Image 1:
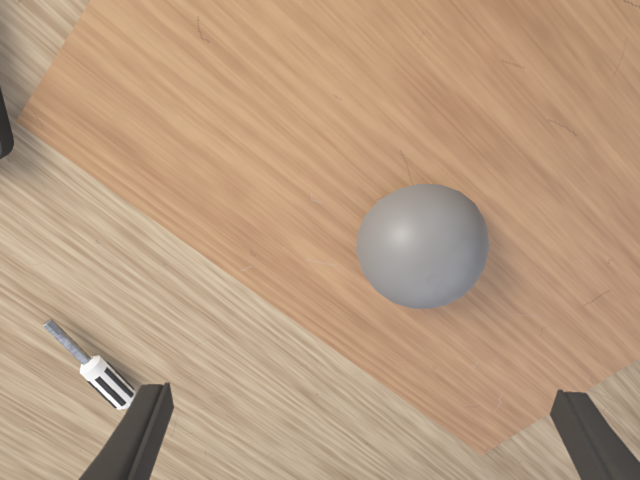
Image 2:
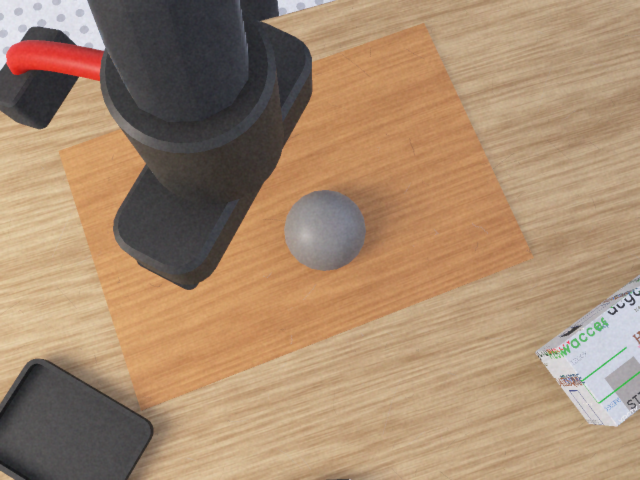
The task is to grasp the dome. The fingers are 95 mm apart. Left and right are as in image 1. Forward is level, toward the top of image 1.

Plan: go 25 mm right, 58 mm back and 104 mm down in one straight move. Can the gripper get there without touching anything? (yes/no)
yes
